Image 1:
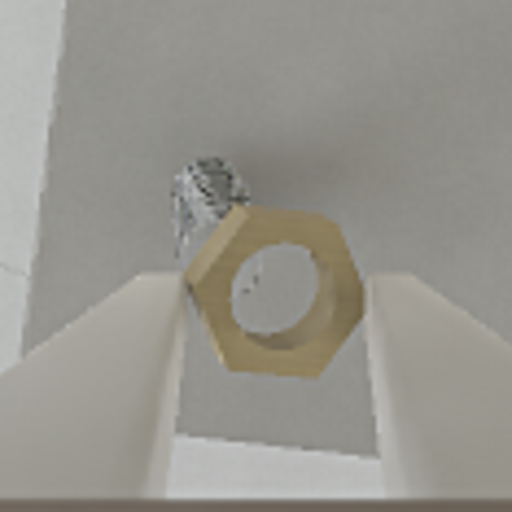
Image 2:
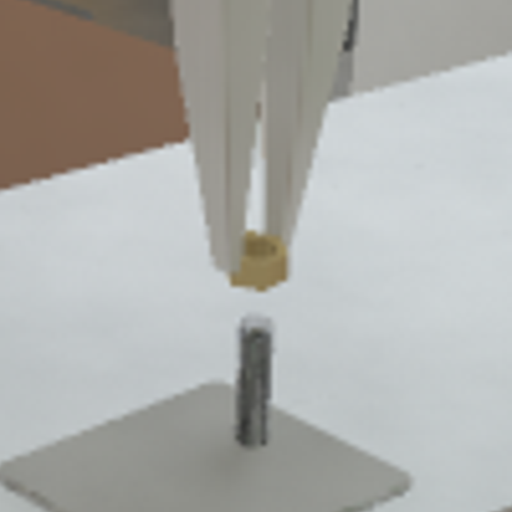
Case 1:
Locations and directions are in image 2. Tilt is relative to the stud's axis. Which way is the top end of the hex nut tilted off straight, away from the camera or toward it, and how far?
Toward the camera, 9 degrees

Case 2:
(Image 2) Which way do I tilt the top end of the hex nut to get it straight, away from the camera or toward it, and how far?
Away from the camera, 9 degrees

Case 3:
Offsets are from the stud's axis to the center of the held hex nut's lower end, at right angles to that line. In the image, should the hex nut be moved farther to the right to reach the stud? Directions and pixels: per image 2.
Yes

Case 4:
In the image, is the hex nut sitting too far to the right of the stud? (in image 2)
No

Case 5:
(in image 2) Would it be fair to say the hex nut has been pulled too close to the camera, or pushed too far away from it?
pulled

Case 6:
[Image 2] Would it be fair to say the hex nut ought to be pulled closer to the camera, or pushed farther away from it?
pushed

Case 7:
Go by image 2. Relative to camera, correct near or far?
Far
